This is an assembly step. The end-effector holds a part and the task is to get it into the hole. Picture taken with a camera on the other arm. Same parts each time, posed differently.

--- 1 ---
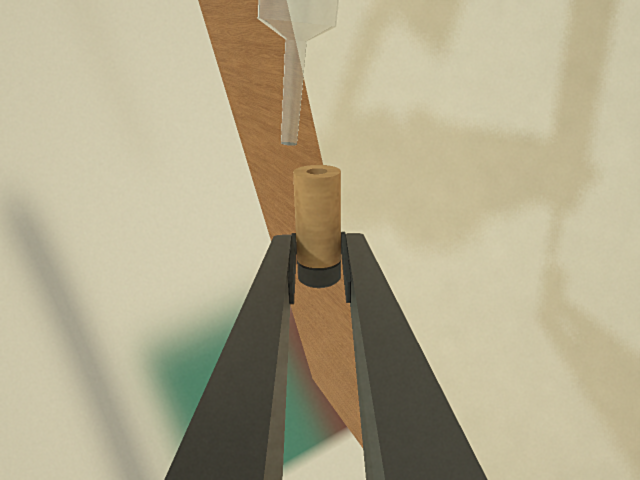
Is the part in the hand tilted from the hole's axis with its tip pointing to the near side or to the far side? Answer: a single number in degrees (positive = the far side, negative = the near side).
-1
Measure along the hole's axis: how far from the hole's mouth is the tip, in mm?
6.5 mm

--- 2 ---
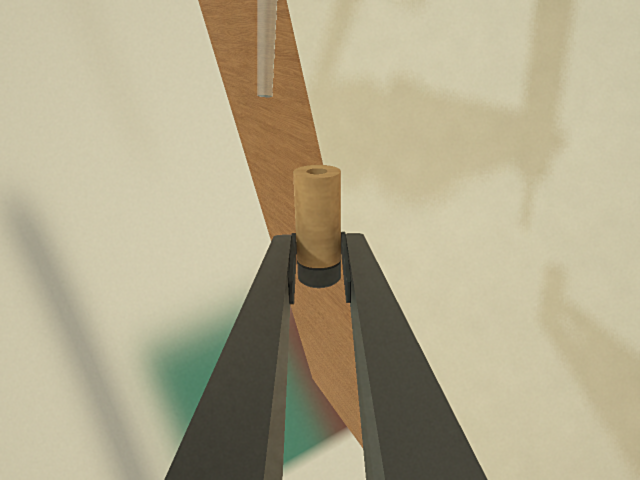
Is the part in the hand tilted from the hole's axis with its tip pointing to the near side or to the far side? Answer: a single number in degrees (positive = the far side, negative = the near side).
+1
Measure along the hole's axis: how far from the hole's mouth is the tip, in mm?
14.2 mm

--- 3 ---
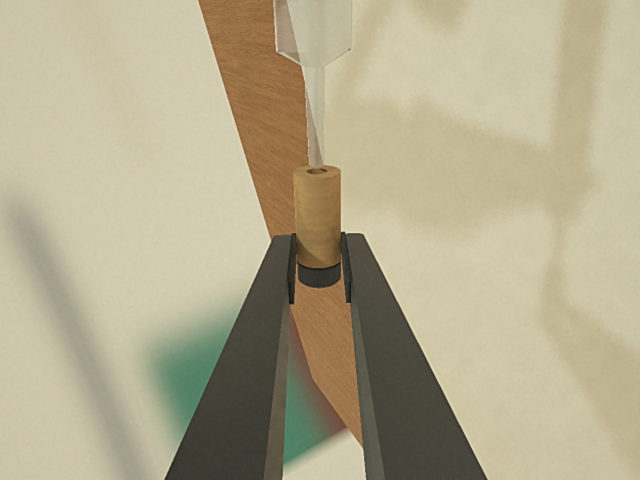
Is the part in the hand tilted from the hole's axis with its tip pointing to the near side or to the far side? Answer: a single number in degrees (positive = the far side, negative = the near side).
0
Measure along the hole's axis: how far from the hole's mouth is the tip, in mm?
1.5 mm

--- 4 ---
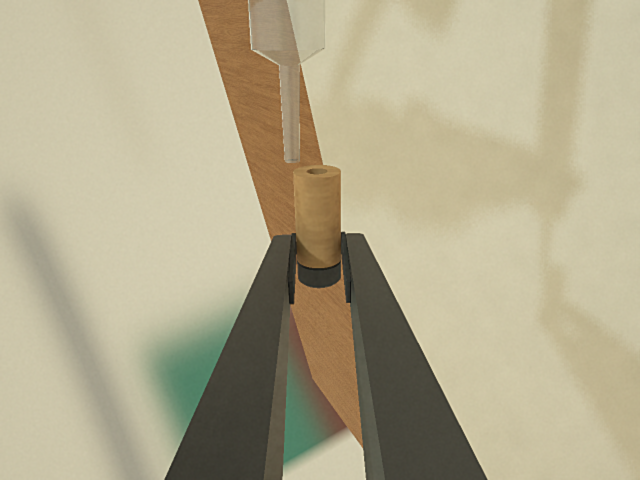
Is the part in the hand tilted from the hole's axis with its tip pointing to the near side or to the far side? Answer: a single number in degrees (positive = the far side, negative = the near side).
0
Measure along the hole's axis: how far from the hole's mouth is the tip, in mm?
1.7 mm

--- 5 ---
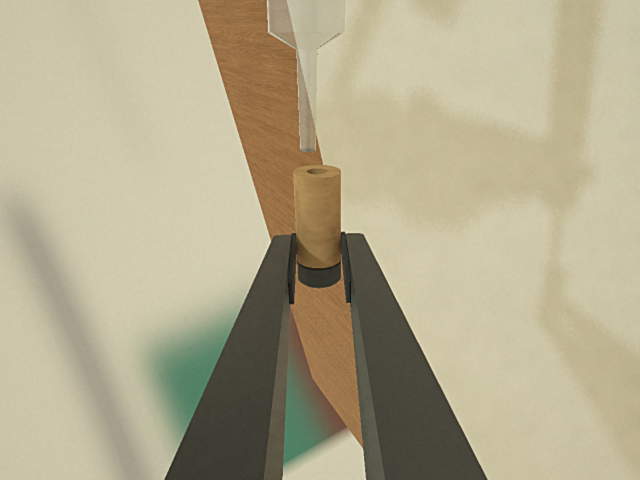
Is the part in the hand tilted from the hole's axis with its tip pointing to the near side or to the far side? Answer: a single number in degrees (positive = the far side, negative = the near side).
-2
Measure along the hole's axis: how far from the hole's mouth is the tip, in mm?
4.6 mm

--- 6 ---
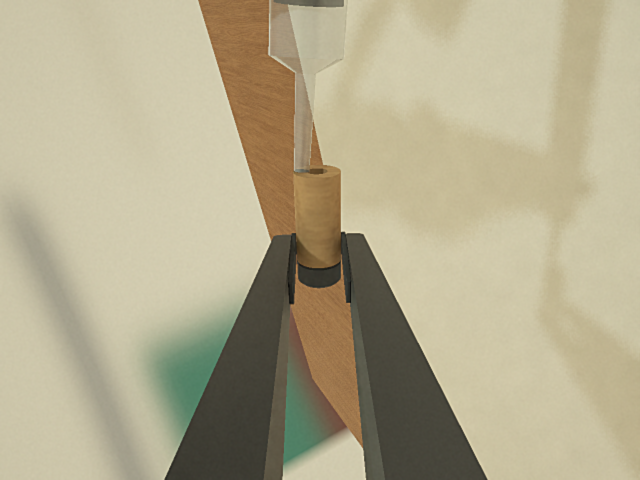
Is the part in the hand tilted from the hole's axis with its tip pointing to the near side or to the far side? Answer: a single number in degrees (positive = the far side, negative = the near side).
-2
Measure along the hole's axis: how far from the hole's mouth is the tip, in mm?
0.3 mm

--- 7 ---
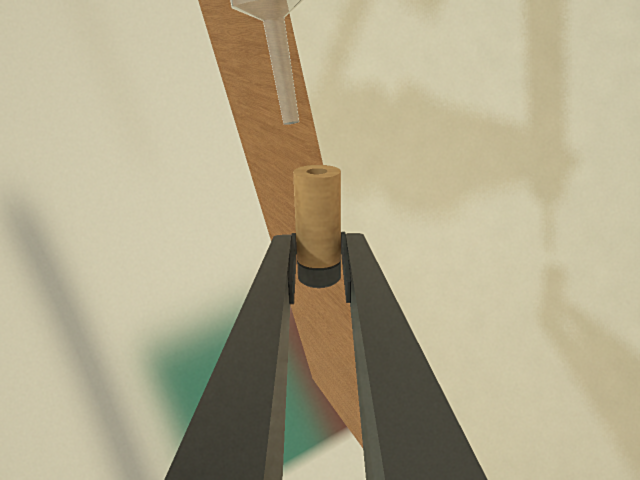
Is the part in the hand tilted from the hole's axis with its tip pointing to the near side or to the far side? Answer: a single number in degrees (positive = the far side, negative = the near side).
-3
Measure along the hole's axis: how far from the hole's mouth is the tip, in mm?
10.2 mm
